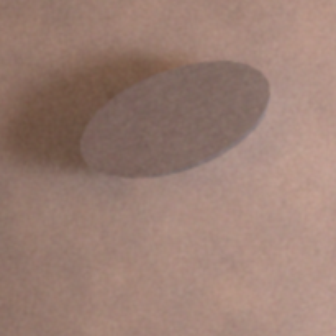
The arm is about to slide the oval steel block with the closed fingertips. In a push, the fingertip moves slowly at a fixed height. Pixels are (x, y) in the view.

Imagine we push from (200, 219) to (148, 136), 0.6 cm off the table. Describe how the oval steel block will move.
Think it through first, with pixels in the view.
In the view, it goes mostly up.
The center of mass is at (178, 121).
The push's line passes left of the center of mass.
Pushing up, left of the center of mass, turns it clockwise.
Answer: It slides, and turns clockwise by about 35° (seen from above).
